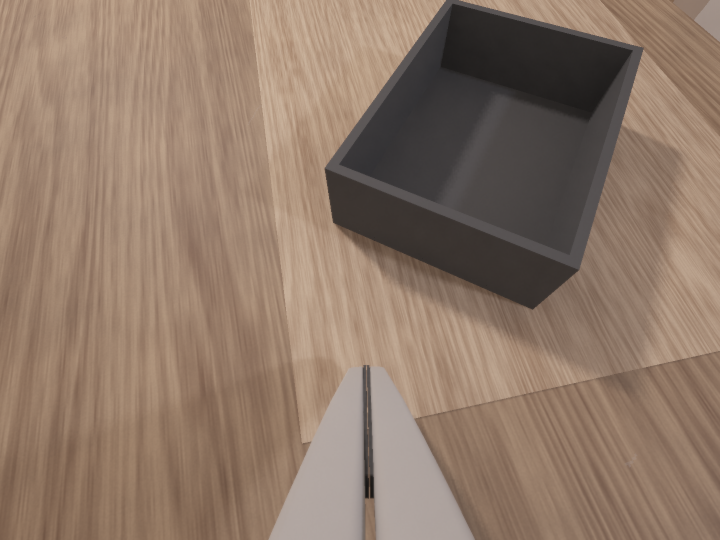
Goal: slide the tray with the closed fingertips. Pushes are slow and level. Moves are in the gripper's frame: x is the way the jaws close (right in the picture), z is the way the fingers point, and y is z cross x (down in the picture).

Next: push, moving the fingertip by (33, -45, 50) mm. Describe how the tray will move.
It slides along with almost no turn.

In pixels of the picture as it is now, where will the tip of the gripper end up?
(439, 212)

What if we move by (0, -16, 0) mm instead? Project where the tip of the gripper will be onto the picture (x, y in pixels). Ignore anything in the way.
(365, 335)

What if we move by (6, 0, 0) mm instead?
(384, 374)
